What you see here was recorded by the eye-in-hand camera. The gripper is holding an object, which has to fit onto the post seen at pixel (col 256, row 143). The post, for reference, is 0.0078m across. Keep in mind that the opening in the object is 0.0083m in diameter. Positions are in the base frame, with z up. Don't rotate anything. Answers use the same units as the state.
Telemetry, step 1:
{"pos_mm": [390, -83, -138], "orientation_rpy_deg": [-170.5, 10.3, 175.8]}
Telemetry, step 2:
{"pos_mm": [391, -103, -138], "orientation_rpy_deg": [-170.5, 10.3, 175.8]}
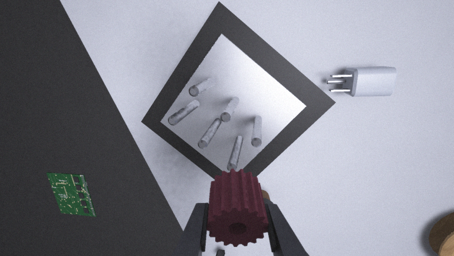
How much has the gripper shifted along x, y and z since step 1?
[1, -20, 0]
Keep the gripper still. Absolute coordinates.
[391, -103, -138]
